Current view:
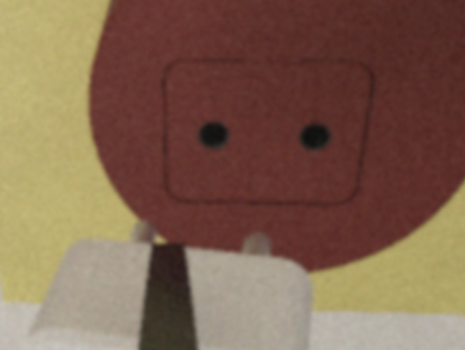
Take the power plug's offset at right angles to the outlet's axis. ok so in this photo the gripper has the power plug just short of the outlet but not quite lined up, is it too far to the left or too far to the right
too far to the left
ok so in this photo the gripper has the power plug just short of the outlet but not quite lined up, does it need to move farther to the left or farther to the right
farther to the right
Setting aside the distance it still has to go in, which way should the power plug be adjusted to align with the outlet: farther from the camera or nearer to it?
Nearer
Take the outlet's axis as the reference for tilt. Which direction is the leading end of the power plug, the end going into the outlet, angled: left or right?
right
